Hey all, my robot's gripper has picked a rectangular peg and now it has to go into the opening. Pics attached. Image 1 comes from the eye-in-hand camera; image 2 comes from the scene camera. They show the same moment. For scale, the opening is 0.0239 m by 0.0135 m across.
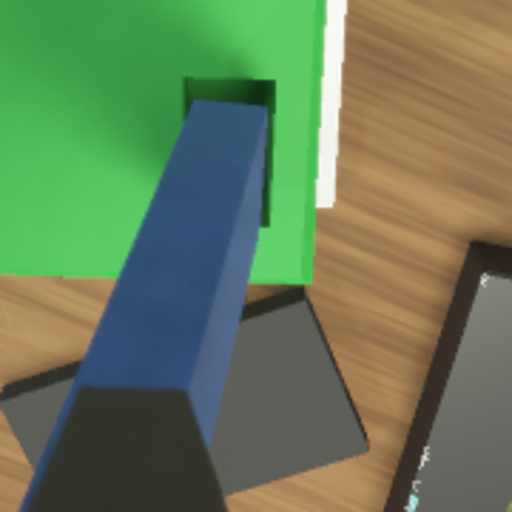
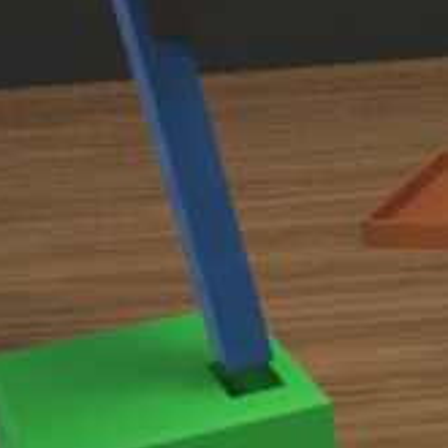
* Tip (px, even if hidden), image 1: [228, 167]
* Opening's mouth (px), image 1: [227, 153]
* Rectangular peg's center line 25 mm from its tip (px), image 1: [202, 247]
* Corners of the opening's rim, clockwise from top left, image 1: [183, 77], [276, 79], [270, 227], [181, 224]
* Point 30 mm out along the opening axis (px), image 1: [228, 248]
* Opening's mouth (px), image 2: [245, 374]
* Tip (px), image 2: [242, 355]
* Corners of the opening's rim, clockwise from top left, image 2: [204, 364], [258, 351], [287, 385], [230, 398]
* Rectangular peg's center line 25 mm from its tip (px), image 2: [215, 257]
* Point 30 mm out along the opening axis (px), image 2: [229, 253]
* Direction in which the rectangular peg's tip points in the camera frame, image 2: [0.19, 0.92, 0.34]
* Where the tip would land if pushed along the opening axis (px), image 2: [245, 374]
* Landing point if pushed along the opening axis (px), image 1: [227, 153]
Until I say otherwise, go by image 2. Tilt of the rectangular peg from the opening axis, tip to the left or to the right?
Right
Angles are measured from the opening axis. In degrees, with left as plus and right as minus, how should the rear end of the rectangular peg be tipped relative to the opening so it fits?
-7°
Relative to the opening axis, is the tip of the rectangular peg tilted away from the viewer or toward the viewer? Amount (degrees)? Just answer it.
2 deg away
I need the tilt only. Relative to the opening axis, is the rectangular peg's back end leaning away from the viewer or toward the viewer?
Toward
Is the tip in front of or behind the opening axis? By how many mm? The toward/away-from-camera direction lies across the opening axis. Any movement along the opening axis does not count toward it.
0.1 mm behind
